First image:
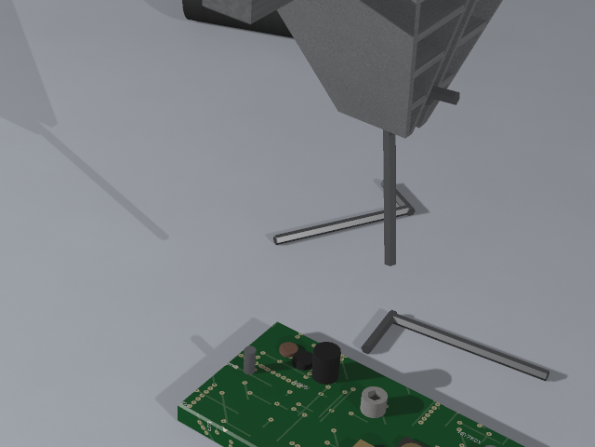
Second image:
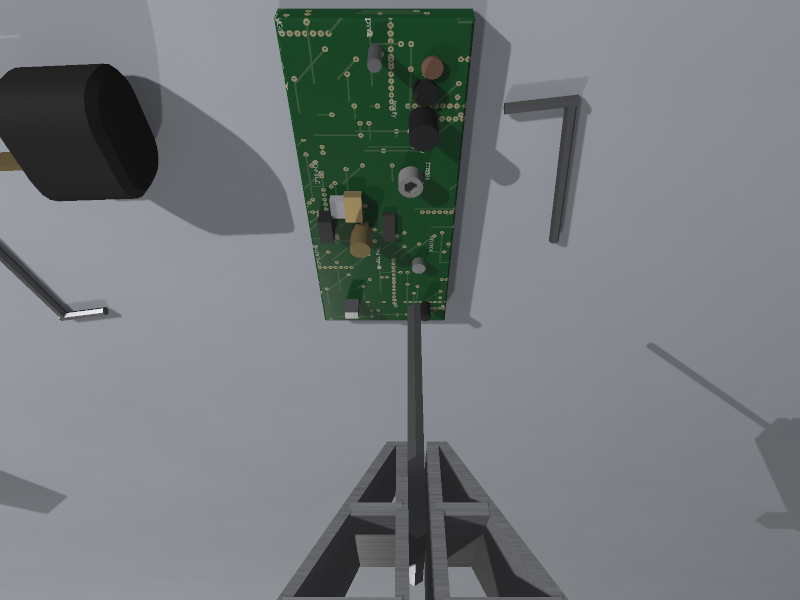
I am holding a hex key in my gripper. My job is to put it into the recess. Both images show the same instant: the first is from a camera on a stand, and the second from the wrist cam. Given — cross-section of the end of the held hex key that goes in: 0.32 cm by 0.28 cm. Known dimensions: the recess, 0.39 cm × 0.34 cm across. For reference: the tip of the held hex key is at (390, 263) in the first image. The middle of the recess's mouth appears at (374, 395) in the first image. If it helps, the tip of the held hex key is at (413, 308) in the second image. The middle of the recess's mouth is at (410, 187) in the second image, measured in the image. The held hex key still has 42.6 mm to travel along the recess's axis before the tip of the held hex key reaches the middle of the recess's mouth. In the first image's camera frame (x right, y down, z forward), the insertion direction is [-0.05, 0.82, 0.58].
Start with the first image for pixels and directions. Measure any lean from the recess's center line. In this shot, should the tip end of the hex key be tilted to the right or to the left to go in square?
It should be tilted to the left.
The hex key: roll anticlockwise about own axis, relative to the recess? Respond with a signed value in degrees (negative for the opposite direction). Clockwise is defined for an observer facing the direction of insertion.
0
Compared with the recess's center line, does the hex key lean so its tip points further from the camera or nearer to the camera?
Nearer
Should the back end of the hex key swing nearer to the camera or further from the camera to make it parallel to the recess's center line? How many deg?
Nearer, 2 degrees
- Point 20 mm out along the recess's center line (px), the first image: (381, 335)
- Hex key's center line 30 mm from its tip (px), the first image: (389, 152)
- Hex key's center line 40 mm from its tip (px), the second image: (416, 481)
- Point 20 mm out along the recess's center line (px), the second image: (411, 237)
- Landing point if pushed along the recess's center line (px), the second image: (411, 187)
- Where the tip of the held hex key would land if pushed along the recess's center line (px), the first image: (374, 395)
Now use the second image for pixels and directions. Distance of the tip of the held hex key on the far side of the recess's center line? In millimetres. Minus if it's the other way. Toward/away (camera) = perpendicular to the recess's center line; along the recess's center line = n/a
-0.1
